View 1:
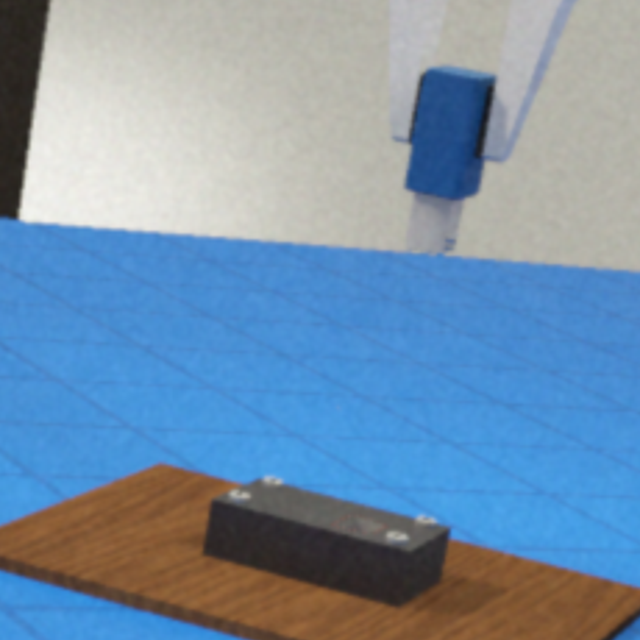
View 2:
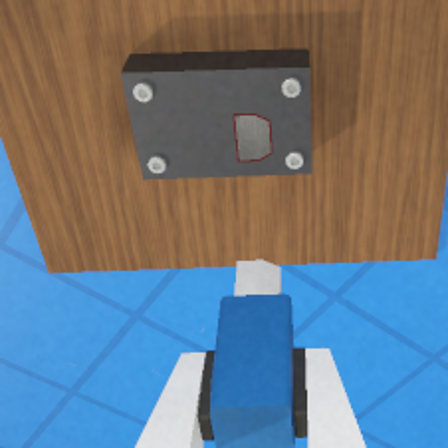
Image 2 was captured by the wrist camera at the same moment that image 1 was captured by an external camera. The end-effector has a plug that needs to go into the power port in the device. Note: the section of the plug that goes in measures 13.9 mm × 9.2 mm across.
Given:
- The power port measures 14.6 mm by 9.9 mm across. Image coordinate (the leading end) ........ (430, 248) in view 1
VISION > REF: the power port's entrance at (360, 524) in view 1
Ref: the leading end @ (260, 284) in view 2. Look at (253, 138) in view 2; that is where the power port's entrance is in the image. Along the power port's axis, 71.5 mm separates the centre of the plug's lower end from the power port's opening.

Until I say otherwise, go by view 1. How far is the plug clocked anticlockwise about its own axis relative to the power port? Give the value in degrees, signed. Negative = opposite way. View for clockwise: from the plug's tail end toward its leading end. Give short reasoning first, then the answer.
Across its leading end, its midline runs from (413, 244) to (448, 252)
Matched to the power port, that would run from (413, 244) to (448, 252)
So it's rolled about 0°
So: 0

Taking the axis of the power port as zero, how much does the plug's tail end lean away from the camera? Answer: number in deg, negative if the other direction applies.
-1

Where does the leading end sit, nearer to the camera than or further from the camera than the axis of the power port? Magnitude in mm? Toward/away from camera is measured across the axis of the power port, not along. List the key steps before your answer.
View 1: leading end at (430, 248), power port at (360, 524)
View 2: leading end at (260, 284), power port at (253, 138)
Let g be the gap along the axis, d the offset away from view 1's camera, and s the offset to the right in view 1
s ≈ 4.2 mm
In view 1 it looks 69.2 mm out along the axis: 0.97 g + 0.24 d = 69.2
In view 2 it looks 31.4 mm out along the axis: 0.45 g - 0.81 d - 0.38 s = 31.4
Solving: g = 71.6 mm, d = -1.0 mm
So: nearer, 1.0 mm

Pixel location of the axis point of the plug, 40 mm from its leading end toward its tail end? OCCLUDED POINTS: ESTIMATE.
(461, 83)

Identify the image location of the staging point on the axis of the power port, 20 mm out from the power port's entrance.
(375, 448)

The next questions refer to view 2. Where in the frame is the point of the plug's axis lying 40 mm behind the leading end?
(254, 426)

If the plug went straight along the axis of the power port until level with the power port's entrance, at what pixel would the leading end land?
(267, 136)

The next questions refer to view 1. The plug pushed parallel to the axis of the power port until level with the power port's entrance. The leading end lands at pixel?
(376, 528)
